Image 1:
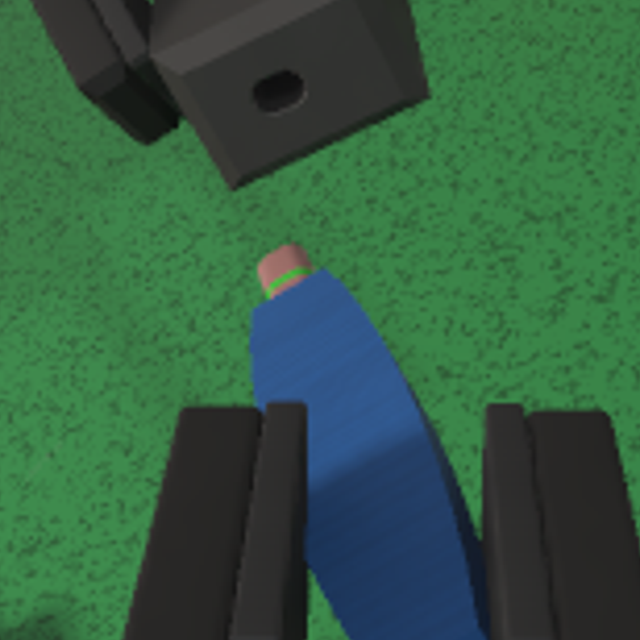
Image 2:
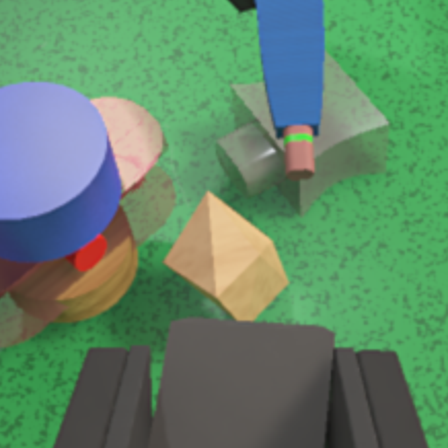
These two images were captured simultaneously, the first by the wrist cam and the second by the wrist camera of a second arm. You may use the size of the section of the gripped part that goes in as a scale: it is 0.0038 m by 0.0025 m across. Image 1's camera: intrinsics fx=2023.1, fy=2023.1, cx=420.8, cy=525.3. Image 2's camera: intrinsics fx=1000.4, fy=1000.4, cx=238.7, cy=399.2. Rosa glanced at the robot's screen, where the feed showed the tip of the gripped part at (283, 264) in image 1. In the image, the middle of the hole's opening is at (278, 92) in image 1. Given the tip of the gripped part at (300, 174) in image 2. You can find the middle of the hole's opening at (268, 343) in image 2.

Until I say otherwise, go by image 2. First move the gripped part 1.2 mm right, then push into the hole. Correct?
No. That move goes the wrong way. Swing the gripped part's tail end 9° right and 3° farther from the camera, pivoting on its tip. Shift the gripped part 1.2 mm left. Then slide it straight in.

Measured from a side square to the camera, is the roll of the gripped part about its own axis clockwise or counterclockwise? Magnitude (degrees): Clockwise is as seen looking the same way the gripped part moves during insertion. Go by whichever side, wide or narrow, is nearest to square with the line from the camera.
Hard to tell from this view: somewhere between 11° clockwise and 20° counterclockwise. I'd look again from closer, or from another side.

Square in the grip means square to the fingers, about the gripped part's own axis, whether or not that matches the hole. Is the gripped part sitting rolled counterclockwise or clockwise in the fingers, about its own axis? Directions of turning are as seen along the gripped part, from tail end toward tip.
Counterclockwise

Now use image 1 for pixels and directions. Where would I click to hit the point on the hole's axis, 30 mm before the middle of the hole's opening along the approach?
(297, 283)

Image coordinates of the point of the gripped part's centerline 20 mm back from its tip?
(330, 388)

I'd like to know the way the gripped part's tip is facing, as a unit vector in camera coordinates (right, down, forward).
[-0.21, -0.50, 0.84]

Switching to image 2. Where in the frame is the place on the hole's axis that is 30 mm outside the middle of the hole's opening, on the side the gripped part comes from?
(294, 146)

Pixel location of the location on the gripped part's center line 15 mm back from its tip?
(294, 83)

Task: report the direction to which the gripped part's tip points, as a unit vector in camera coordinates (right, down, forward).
[0.03, 0.92, -0.39]

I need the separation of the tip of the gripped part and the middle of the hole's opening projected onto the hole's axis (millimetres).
25.7

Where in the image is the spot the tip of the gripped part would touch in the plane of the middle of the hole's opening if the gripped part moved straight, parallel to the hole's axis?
(278, 346)

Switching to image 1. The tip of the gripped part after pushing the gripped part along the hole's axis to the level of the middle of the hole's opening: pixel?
(269, 104)

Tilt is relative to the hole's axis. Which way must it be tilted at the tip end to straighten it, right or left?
right

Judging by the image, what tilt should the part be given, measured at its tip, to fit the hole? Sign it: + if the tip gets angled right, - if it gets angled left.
7°
